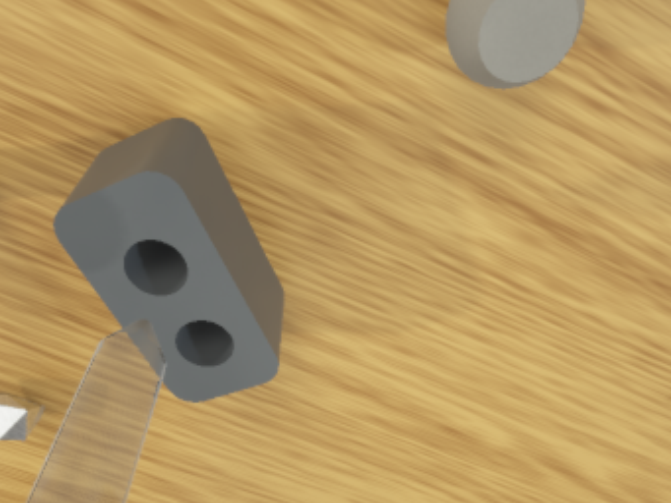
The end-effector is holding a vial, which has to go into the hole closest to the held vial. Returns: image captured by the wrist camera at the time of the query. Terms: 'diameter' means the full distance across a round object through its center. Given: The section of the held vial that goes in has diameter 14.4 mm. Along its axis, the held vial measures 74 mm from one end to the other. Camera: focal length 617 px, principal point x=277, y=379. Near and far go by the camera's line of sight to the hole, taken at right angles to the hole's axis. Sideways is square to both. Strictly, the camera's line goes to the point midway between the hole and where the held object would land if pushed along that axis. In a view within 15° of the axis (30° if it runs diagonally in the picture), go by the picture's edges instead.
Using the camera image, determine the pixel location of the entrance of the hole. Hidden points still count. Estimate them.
x=155, y=268
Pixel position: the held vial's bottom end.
x=144, y=325
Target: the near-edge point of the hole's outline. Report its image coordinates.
x=165, y=242
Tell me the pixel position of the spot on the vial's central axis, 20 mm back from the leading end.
x=122, y=382
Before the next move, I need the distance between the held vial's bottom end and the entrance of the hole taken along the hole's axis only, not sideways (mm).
22.8 mm
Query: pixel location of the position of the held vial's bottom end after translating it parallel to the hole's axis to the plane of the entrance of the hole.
x=163, y=270
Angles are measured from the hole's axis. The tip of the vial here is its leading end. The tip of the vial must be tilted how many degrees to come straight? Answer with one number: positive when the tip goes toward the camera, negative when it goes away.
+3°
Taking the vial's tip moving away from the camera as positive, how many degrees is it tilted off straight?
3°
